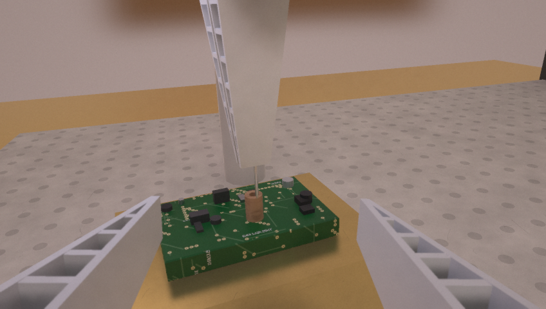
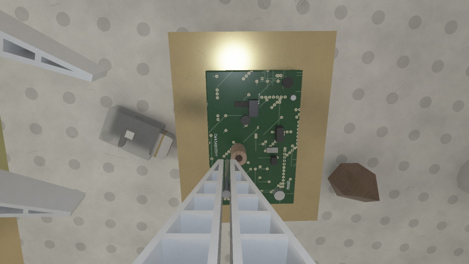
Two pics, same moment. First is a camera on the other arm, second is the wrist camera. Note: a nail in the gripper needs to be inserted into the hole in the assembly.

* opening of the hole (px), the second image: (238, 158)
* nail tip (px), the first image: (257, 198)
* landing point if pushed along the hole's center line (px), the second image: (227, 158)
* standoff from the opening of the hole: 0.9 mm
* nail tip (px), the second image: (227, 158)
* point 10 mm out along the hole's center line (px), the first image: (252, 178)
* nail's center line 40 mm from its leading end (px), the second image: (226, 192)
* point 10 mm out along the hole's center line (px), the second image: (239, 165)
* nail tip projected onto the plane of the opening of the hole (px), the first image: (257, 200)
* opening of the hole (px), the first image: (253, 194)
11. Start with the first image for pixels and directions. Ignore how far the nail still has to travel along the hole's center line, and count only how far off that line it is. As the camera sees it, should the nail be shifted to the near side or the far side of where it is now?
the far side
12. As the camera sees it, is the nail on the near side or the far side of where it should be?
the near side
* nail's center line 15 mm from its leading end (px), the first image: (255, 173)
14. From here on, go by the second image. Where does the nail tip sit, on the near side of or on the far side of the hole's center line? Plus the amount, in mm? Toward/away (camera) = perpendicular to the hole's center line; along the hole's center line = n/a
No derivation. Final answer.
near side, 0.5 mm
